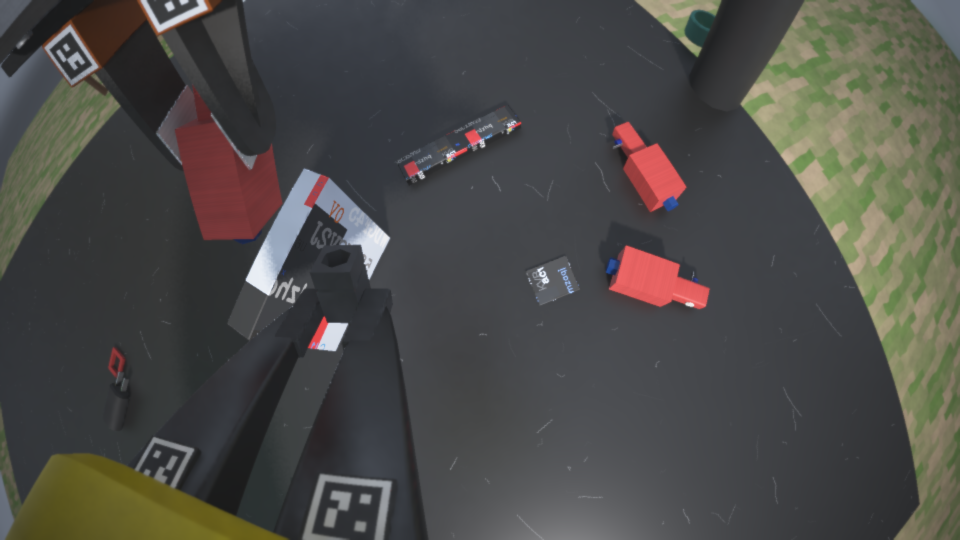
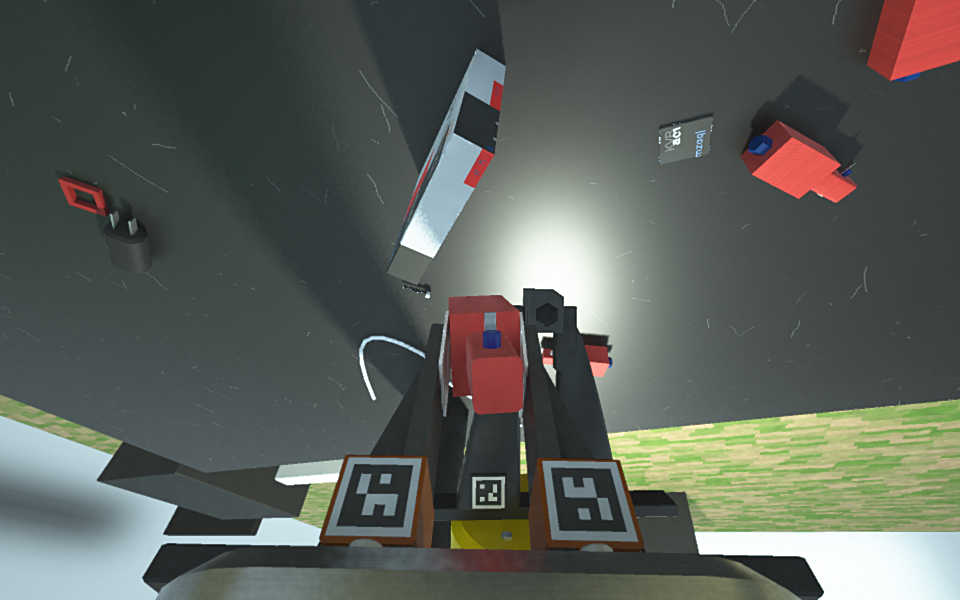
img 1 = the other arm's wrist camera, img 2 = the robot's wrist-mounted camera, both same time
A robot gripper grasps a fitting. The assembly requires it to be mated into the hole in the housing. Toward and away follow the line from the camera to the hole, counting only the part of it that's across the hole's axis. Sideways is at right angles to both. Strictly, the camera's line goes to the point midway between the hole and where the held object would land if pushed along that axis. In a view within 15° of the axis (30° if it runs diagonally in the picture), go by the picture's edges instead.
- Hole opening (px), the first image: (335, 258)
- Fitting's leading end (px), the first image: (248, 236)
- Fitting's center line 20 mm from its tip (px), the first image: (235, 184)
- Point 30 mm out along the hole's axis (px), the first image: (317, 178)
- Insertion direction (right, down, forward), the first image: [0.00, 0.79, 0.61]
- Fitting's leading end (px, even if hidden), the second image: (474, 324)
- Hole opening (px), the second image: (547, 314)
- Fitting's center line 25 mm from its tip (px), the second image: (480, 338)
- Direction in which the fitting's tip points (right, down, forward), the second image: [-0.09, -0.14, 0.99]
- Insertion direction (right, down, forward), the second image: [-0.04, -0.18, 0.98]
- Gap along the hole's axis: 11.1 mm
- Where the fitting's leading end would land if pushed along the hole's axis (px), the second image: (474, 318)
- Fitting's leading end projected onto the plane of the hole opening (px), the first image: (257, 262)
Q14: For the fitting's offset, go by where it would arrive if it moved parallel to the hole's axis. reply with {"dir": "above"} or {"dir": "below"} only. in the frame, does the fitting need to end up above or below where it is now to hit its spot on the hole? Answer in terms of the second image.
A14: {"dir": "above"}
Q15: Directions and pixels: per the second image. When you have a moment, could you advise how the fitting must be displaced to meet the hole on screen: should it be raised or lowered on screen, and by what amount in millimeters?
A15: Raised, 1.2 mm
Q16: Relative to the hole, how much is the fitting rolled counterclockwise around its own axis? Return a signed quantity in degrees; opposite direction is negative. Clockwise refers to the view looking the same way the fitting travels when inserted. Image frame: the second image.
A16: 2
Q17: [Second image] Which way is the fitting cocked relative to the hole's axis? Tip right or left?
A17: Left
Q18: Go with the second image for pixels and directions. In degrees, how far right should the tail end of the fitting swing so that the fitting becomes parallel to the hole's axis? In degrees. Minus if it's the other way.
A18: -3
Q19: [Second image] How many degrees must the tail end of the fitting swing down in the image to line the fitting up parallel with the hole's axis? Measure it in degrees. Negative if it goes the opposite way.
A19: 3
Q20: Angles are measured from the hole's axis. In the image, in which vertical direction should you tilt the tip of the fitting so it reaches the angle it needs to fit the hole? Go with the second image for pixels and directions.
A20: Up
